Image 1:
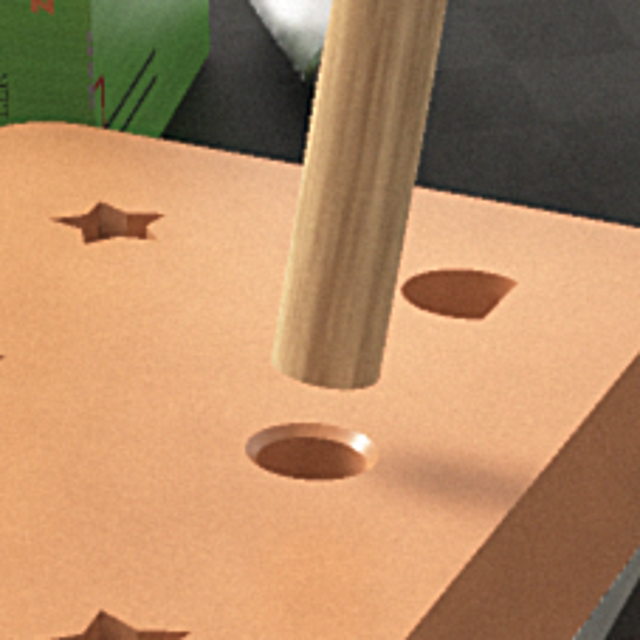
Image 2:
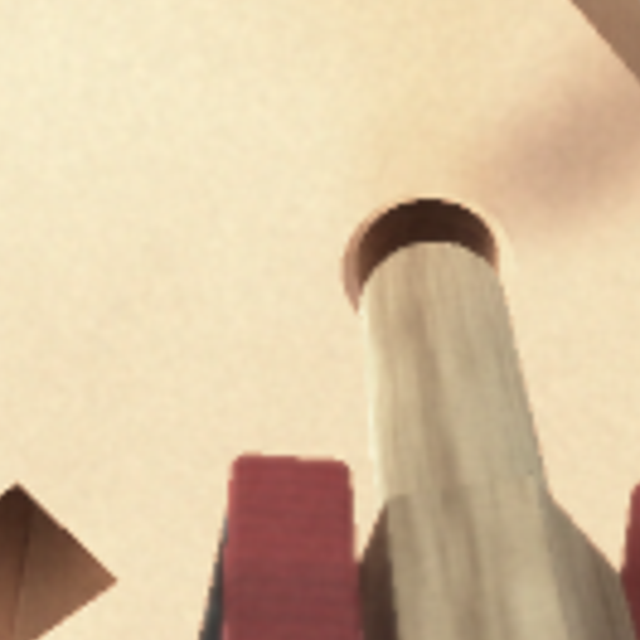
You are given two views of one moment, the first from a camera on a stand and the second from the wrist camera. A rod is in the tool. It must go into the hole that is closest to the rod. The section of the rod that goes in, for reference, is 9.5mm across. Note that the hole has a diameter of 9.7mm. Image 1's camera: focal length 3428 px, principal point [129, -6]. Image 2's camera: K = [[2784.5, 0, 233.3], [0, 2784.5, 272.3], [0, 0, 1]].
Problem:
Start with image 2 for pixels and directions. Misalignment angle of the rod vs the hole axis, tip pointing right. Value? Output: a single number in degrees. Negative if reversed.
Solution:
-1

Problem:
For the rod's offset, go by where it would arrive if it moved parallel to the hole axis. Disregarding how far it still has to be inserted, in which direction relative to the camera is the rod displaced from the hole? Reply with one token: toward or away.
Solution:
toward

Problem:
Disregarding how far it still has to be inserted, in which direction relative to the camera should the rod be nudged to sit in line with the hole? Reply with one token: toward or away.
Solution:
away

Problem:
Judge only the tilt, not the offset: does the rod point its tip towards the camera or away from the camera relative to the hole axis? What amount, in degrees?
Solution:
away, 7°

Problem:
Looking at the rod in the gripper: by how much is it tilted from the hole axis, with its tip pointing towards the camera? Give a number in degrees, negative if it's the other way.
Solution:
-7
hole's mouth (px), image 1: [311, 451]
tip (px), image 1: [325, 368]
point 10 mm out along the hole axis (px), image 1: [317, 344]
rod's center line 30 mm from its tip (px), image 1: [383, 36]
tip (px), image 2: [433, 311]
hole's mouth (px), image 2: [428, 270]
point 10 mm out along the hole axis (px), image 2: [434, 341]
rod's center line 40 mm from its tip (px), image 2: [476, 592]
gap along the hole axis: 0.0077 m
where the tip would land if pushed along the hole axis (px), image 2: [428, 257]
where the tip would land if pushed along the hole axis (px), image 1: [321, 449]

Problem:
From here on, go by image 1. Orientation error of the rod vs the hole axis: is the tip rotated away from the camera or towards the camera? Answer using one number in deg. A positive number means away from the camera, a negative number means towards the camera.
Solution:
-3
